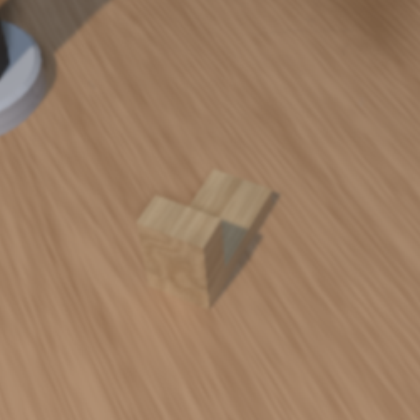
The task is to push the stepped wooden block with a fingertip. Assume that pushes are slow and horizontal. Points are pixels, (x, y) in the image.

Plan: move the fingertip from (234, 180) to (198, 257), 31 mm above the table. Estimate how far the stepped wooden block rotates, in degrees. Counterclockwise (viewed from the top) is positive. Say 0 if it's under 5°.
-16
